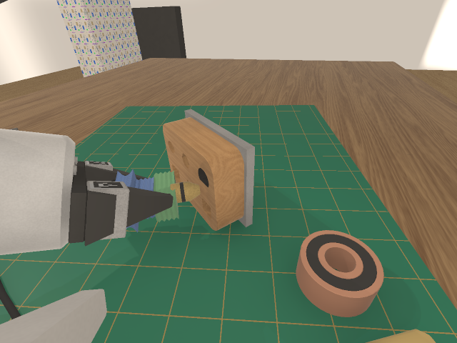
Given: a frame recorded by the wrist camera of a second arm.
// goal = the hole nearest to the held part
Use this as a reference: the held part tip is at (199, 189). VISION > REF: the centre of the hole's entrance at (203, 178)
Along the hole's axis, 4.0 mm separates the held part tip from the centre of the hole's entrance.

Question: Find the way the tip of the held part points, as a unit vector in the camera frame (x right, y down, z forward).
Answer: [0.97, -0.14, 0.18]
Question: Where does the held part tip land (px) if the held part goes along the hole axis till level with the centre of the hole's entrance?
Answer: (204, 187)
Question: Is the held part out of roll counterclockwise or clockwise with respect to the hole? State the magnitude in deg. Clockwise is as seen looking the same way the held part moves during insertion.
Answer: 5° clockwise
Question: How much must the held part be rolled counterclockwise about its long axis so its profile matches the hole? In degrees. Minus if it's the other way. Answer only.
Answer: 5
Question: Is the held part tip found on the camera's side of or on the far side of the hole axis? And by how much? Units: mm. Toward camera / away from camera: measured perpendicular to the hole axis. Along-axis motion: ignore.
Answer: 4.3 mm to the far side
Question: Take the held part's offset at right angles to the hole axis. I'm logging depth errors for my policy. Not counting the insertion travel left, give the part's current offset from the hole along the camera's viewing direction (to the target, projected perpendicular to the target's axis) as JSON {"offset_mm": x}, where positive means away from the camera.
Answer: {"offset_mm": 4.3}
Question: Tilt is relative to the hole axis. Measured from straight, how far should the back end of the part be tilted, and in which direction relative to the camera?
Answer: 16°, toward the camera
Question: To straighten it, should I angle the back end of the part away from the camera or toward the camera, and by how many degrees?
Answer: Toward the camera, 16 degrees
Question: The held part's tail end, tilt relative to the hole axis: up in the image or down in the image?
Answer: up
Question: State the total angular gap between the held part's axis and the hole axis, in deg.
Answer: 21
